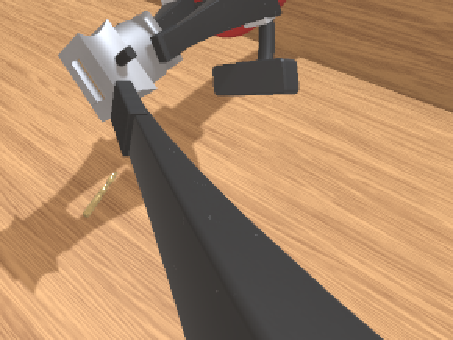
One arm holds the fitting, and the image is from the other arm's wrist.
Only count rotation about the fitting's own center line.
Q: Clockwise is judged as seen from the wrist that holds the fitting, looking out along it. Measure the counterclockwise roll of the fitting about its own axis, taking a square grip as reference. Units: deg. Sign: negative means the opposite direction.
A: -19.0
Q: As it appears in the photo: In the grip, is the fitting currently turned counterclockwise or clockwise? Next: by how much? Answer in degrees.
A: 19.0° counterclockwise
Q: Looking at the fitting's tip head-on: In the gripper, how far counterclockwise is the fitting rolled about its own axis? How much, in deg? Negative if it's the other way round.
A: 19.0
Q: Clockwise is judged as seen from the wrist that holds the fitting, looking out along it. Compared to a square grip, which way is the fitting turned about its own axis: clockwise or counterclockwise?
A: clockwise
